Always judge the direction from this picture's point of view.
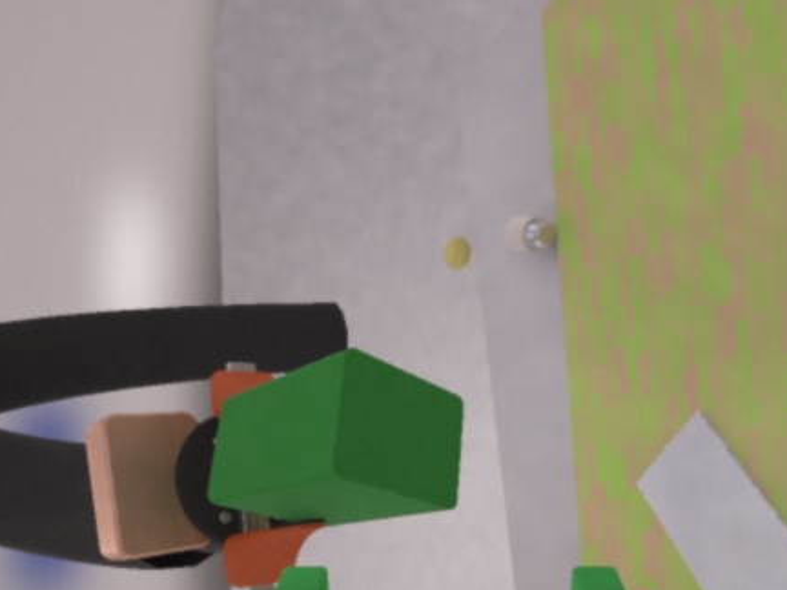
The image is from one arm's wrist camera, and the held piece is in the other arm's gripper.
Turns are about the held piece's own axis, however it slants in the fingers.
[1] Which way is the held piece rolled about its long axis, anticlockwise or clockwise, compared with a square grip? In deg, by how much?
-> 15° clockwise
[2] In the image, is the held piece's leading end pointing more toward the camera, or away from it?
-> toward
